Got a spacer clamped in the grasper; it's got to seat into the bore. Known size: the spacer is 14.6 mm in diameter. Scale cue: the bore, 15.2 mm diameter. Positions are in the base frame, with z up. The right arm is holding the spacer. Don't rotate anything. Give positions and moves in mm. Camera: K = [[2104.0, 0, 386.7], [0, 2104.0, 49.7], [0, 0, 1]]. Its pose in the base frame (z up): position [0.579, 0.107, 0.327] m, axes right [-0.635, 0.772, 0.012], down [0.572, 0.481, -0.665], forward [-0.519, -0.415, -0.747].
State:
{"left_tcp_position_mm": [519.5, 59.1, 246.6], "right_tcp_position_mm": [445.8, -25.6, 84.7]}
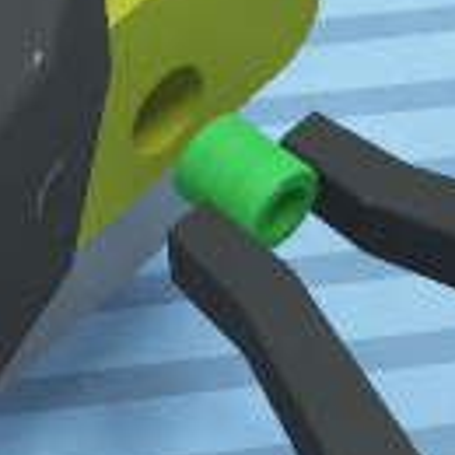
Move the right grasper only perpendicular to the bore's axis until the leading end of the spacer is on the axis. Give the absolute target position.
[444.6, -25.6, 86.8]
